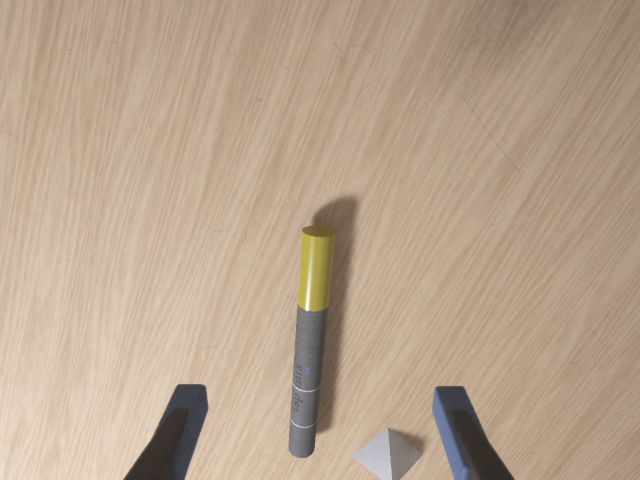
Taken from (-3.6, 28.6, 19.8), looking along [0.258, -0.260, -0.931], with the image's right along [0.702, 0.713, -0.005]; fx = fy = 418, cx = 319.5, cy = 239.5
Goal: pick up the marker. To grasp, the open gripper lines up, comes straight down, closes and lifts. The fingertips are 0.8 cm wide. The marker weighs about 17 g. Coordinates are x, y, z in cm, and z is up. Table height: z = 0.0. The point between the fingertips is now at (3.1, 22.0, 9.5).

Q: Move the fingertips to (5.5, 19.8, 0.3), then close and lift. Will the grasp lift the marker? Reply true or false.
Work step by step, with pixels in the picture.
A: Open fingertips: (259, 324) and (387, 324)
Their height above the table: 0.3 cm
Way in: clear.
The fingers overlap it by 1.3 cm from their tips.
Width at the pads: 1.6 cm
Once gripped, the pads press on it about 5° from head-on.
Weight: about 17 g
Center of mass: (309, 350), 1.4 cm horizontally from the middle of where it's gripped
The pads can hold that.
Answer: true

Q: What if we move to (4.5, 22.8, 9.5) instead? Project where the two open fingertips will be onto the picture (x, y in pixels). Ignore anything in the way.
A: (259, 410) and (481, 412)

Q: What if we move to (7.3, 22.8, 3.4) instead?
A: (321, 346) and (470, 347)

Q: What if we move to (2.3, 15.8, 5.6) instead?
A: (124, 401) and (286, 402)

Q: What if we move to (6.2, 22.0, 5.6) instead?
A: (290, 373) and (458, 374)

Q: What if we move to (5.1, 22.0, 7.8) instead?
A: (263, 394) and (456, 396)

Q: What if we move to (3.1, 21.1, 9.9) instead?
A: (184, 423) and (412, 425)

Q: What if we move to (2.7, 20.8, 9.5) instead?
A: (174, 413) and (395, 415)

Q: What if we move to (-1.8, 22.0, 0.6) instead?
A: (177, 207) and (323, 208)
